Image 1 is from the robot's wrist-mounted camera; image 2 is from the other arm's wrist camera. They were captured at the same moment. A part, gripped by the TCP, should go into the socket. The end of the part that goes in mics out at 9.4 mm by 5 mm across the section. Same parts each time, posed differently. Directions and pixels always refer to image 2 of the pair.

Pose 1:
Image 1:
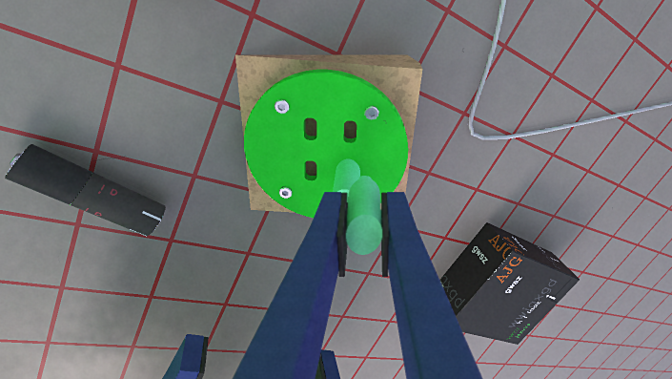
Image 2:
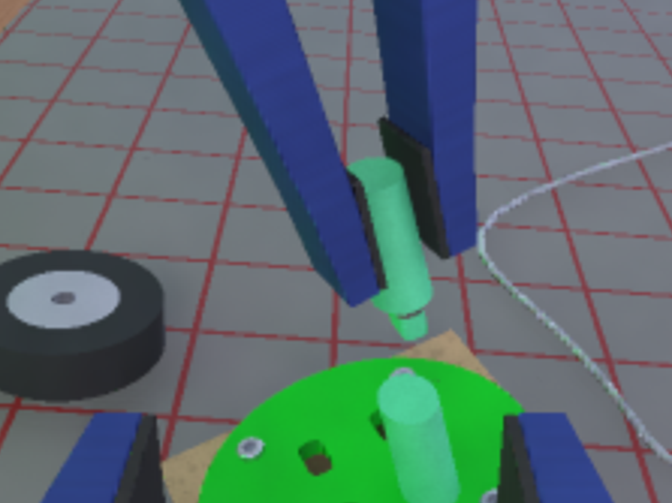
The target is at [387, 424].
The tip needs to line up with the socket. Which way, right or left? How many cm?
0.87 cm left
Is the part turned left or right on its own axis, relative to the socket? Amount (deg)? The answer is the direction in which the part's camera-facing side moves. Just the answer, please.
3° left
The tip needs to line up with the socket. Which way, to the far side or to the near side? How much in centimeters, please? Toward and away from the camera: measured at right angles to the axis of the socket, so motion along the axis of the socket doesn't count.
0.59 cm to the far side

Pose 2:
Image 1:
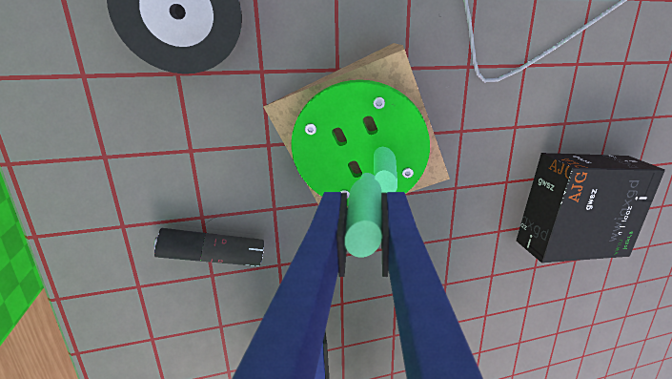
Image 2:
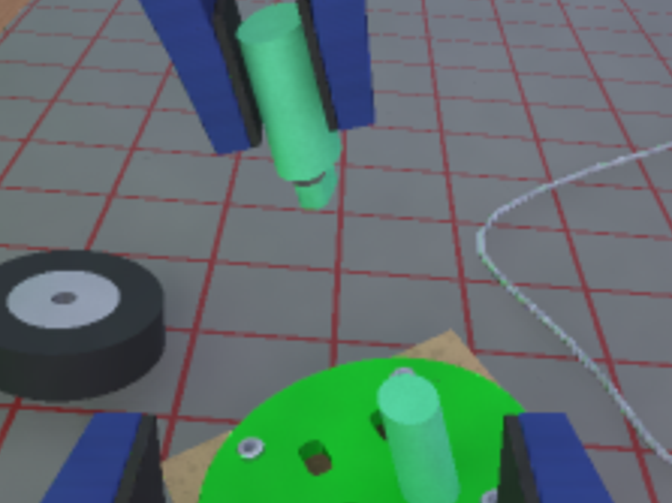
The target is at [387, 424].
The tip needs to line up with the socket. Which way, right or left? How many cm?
0.08 cm right
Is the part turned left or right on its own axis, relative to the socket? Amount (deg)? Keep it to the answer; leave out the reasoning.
38° left
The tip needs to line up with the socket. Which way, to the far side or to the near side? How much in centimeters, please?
0.11 cm to the near side
